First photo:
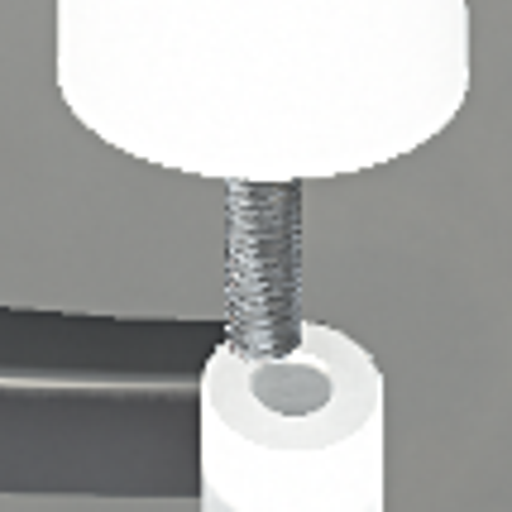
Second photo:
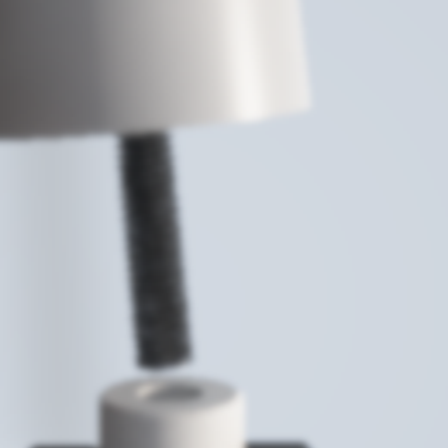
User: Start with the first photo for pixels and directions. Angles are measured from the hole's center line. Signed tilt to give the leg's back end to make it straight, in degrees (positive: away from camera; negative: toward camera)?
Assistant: -5.1°
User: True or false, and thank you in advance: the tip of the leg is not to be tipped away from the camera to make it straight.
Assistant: False
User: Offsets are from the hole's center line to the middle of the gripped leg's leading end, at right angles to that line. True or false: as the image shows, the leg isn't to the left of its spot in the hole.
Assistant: False
